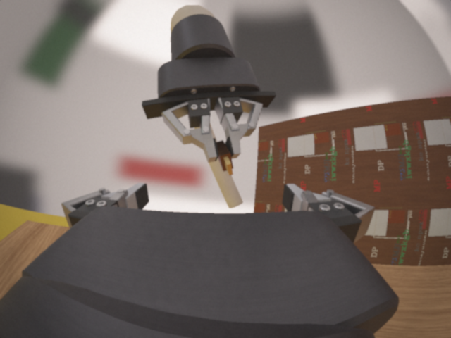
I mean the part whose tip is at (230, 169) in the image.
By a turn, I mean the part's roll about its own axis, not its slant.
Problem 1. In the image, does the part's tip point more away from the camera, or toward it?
toward
